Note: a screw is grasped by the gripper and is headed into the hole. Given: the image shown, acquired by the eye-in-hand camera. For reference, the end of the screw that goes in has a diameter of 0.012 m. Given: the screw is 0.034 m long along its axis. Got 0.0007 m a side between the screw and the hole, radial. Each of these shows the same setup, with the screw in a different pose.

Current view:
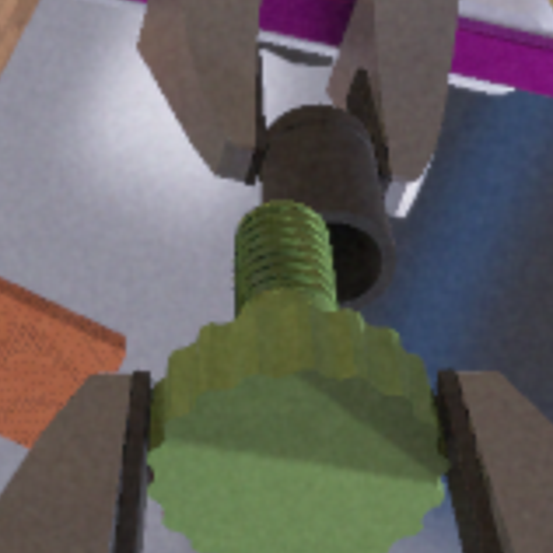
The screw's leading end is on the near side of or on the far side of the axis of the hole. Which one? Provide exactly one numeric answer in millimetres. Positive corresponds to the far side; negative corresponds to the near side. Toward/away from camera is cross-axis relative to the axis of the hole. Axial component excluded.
-5.5
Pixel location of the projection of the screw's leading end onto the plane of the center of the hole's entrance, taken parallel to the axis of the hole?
(280, 234)

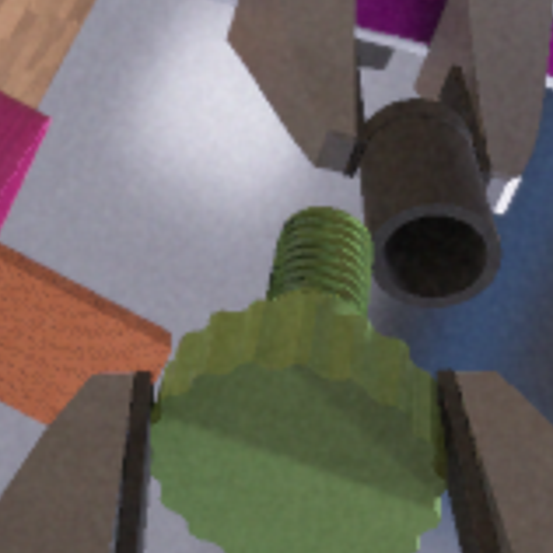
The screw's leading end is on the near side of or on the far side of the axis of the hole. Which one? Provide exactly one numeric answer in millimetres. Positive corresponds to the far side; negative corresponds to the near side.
-5.7
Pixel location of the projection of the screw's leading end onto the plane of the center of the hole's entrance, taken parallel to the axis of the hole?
(325, 230)

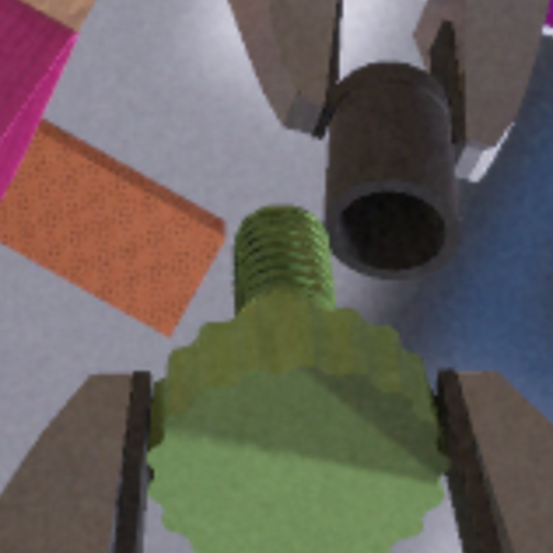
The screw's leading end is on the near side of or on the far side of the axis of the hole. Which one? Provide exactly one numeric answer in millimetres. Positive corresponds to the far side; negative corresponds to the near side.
1.8
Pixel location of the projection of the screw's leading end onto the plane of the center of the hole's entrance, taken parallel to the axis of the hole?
(281, 233)

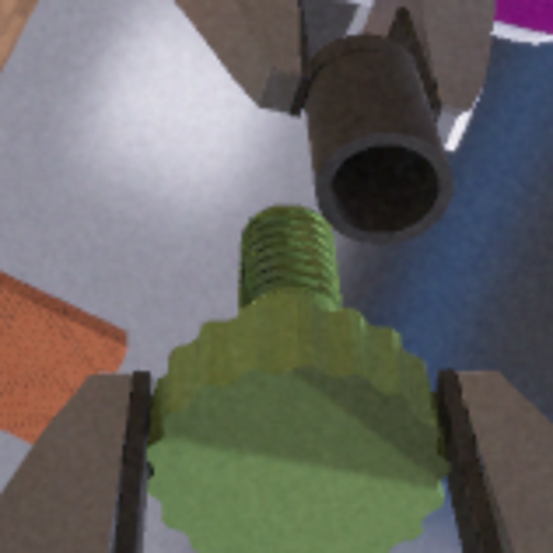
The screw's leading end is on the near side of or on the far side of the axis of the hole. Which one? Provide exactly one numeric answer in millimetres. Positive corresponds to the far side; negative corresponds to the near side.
5.4
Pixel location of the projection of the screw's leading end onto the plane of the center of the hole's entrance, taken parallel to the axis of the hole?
(286, 237)

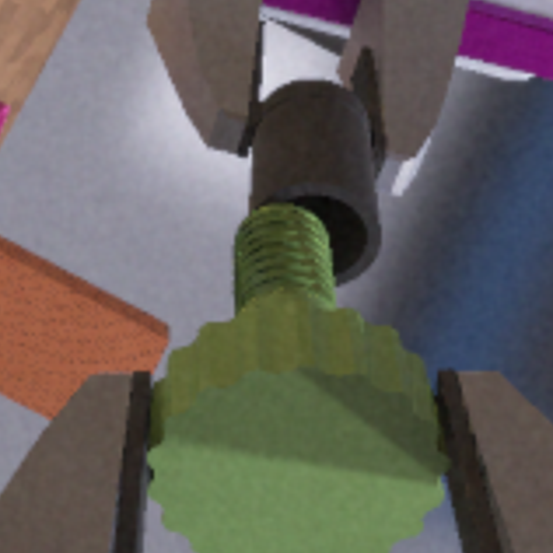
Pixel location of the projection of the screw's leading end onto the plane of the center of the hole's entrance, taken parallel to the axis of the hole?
(280, 237)
